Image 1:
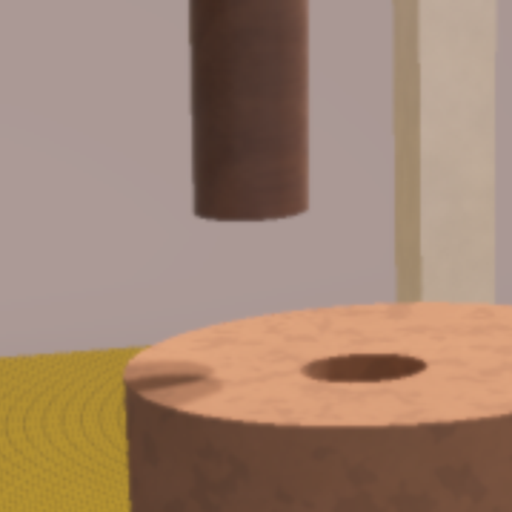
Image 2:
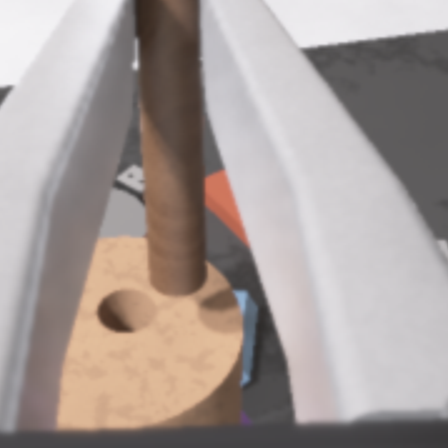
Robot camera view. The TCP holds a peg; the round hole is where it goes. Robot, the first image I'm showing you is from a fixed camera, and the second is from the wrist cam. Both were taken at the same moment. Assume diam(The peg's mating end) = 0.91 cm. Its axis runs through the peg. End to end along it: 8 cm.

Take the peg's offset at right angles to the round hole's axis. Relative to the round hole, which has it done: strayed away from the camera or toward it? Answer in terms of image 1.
away

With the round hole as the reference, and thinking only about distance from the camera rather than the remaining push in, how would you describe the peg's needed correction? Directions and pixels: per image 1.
Closer to the camera

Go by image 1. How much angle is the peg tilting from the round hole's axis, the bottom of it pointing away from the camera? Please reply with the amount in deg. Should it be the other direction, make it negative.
1

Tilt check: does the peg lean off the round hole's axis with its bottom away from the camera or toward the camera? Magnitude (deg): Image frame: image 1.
away, 1°
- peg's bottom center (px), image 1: [250, 209]
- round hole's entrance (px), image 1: [363, 367]
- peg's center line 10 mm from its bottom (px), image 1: [249, 80]
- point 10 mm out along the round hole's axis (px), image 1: [361, 239]
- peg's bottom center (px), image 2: [178, 276]
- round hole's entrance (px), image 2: [126, 310]
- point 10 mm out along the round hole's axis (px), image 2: [124, 263]
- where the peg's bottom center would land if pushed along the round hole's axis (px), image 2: [178, 332]
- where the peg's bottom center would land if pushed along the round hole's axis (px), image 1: [255, 357]
